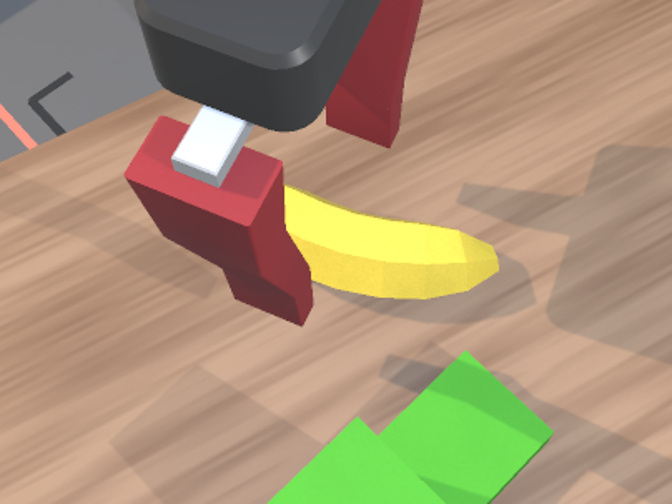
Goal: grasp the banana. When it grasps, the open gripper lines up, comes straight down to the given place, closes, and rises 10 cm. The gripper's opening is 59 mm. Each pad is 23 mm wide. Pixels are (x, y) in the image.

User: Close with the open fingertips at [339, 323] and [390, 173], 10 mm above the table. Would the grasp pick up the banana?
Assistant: Yes.
